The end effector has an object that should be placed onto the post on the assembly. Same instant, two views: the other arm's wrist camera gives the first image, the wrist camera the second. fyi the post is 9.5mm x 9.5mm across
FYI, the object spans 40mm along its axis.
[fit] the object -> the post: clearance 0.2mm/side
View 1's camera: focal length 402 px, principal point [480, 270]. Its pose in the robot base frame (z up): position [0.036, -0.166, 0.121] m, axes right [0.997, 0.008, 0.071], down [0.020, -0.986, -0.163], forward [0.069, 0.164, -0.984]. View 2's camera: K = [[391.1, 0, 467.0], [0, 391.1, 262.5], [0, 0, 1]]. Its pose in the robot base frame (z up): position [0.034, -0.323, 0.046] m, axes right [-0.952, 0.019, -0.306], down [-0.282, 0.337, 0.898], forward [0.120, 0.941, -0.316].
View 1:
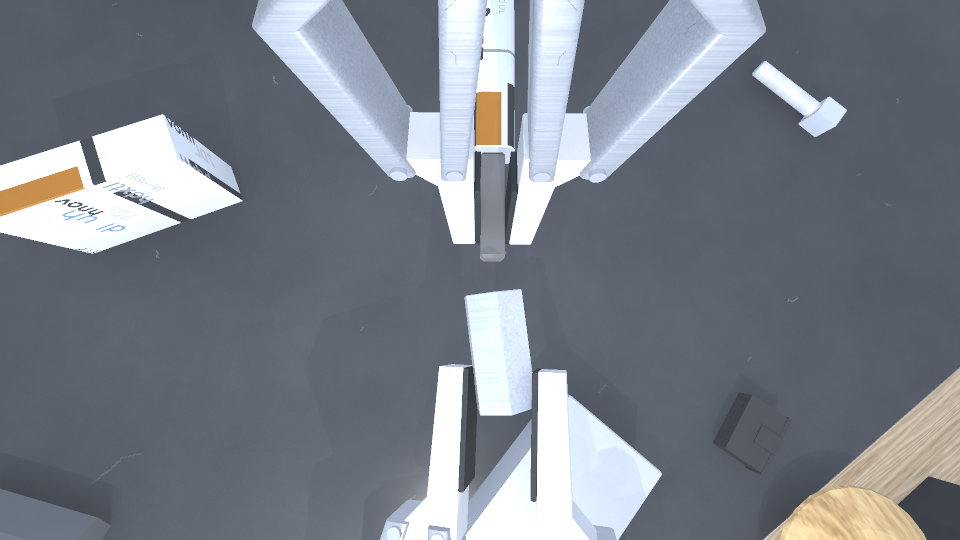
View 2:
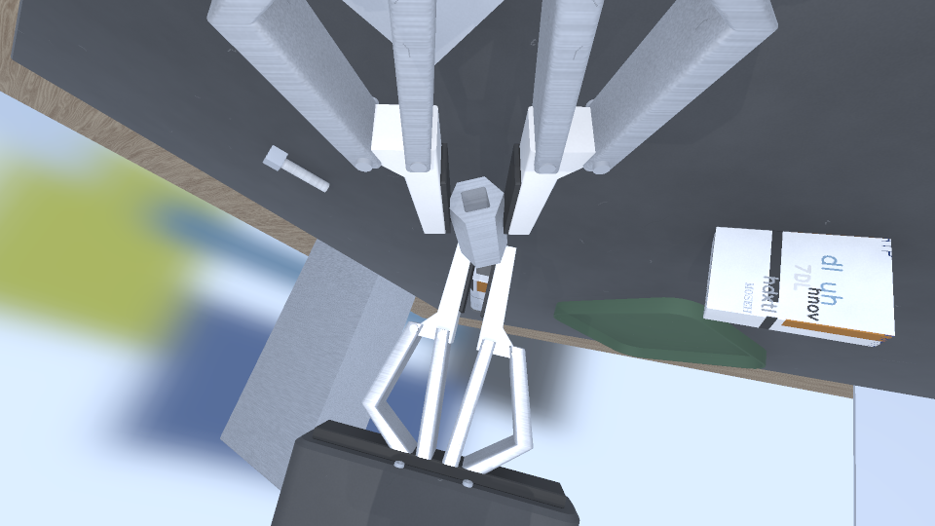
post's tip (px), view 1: [492, 259]
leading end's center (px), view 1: [492, 292]
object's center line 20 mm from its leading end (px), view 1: [498, 349]
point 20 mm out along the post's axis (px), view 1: [492, 311]
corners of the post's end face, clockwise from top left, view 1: [482, 257], [503, 258], [501, 261], [482, 261]
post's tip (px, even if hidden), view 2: [487, 241]
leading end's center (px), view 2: [484, 248]
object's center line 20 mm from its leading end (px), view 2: [480, 226]
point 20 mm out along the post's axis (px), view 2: [488, 224]
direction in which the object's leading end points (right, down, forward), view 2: [0.13, 0.43, 0.90]
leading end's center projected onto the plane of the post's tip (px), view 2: [483, 258]
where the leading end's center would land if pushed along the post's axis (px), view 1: [492, 255]
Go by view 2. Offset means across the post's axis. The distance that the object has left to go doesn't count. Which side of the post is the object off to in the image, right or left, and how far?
Left, 1 mm
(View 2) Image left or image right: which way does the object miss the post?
Image left
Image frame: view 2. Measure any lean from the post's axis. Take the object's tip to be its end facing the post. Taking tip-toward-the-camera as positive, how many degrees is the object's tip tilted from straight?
5 degrees
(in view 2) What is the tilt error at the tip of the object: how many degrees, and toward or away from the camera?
5° toward the camera
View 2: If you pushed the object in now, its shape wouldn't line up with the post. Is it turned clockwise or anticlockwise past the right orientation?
It's turned anticlockwise past it.
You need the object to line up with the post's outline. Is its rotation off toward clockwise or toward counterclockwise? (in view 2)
It's off toward counterclockwise.
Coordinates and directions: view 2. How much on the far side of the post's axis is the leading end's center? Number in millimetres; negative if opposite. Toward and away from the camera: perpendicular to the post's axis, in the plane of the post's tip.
-10
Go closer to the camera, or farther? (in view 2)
Farther.
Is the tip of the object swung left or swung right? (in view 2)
It's swung right.
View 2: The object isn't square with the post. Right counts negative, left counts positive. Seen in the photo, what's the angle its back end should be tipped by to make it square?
-7°
